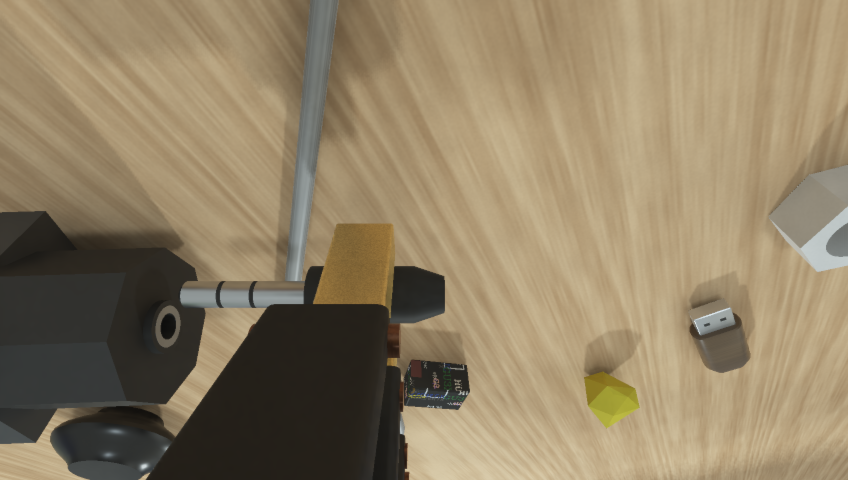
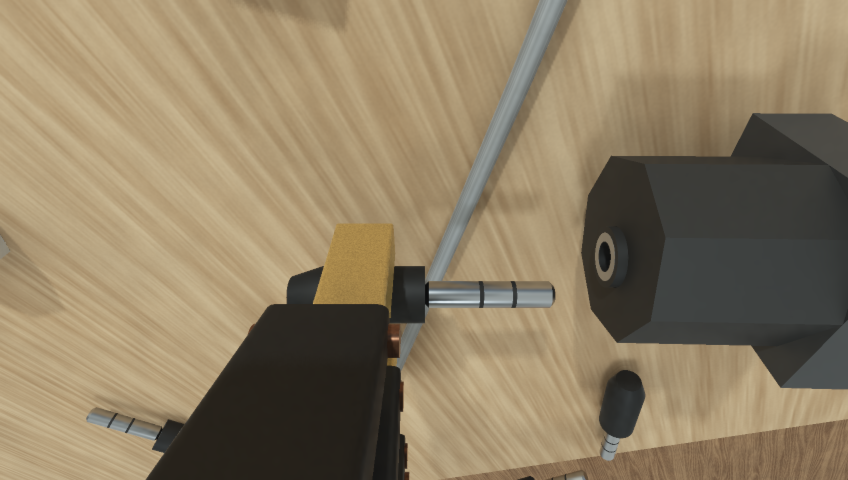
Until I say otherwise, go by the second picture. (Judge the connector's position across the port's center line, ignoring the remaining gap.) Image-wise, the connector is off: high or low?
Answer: Low
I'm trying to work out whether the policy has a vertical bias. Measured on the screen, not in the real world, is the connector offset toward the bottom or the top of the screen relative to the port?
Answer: Bottom
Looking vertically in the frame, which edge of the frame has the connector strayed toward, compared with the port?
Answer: The bottom edge
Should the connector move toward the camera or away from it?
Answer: toward
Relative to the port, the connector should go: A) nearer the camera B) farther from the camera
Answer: A
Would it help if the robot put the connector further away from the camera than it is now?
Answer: No
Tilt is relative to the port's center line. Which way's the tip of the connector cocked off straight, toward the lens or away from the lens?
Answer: Away
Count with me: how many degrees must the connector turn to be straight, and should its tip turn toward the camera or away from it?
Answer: 1.9 degrees, toward the camera.
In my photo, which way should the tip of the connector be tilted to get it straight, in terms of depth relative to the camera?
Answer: Toward the camera
